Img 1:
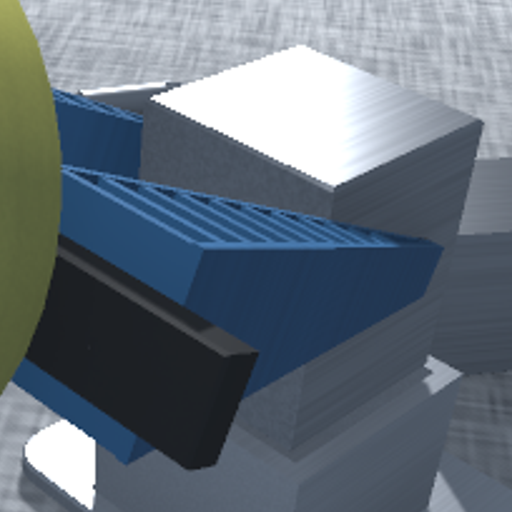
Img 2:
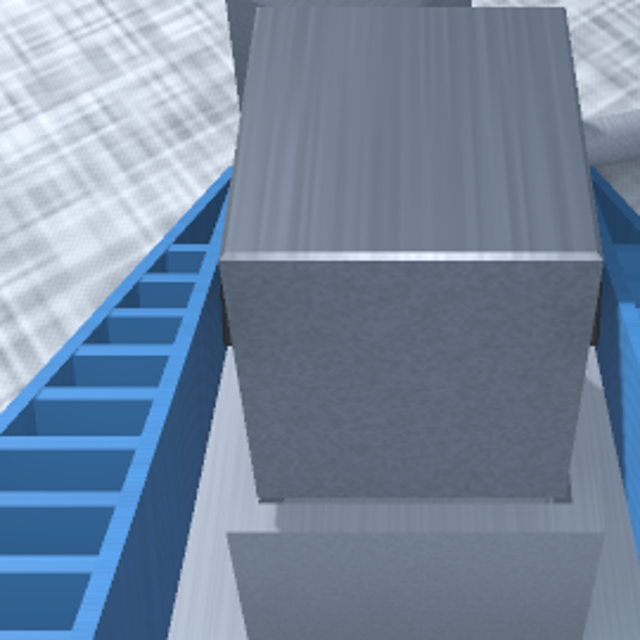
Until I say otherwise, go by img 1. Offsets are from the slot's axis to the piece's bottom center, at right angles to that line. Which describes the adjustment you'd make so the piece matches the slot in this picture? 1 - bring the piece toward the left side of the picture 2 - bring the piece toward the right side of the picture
2
